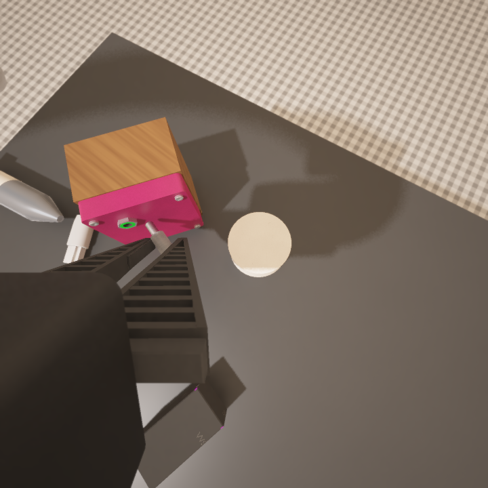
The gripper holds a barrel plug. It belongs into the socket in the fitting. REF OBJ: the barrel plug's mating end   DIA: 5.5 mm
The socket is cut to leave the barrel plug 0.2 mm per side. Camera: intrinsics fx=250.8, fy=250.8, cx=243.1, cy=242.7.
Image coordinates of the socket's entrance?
(127, 225)
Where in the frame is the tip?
(148, 223)
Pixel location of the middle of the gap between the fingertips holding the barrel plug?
(166, 243)
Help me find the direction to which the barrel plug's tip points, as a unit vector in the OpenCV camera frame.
[-0.60, -0.77, 0.21]
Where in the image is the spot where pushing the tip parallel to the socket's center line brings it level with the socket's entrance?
(148, 221)
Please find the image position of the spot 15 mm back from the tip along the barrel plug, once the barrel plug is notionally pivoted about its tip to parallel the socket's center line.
(153, 243)
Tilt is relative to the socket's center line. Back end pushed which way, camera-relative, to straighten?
Away from the camera.
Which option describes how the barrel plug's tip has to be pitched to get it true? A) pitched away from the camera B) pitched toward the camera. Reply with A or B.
B
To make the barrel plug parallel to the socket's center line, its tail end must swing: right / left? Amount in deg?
18° left
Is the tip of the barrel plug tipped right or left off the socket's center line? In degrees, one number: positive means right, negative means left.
-18
